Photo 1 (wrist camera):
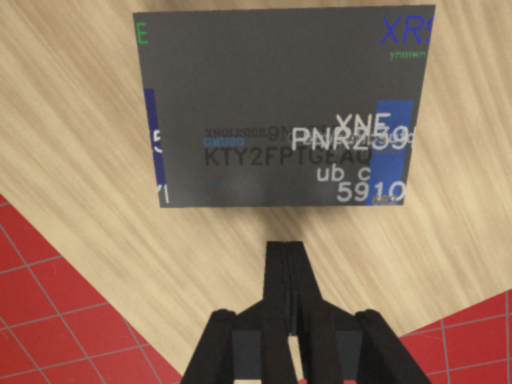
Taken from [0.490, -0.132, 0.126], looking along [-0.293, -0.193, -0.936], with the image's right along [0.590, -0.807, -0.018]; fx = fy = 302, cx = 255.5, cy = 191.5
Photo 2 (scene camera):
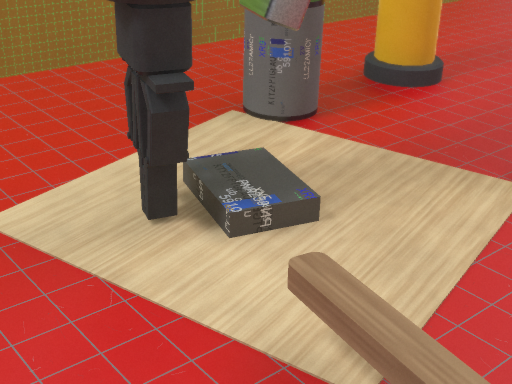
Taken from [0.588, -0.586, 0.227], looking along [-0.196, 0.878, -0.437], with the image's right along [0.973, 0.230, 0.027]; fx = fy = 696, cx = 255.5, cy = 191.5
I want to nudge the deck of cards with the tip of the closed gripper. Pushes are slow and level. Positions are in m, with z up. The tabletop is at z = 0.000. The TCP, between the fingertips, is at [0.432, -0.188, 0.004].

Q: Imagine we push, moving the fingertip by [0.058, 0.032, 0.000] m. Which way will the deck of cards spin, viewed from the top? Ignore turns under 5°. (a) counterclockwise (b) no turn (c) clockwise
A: a
